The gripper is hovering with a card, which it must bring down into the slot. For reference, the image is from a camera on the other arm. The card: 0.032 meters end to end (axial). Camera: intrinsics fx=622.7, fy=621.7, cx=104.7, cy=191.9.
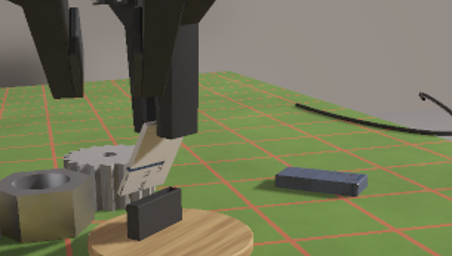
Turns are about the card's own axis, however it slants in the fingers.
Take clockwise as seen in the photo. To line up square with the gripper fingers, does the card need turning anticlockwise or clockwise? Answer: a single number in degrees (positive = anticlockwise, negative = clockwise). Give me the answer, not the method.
-7

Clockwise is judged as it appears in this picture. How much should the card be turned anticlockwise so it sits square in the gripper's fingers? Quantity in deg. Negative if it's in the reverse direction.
-7
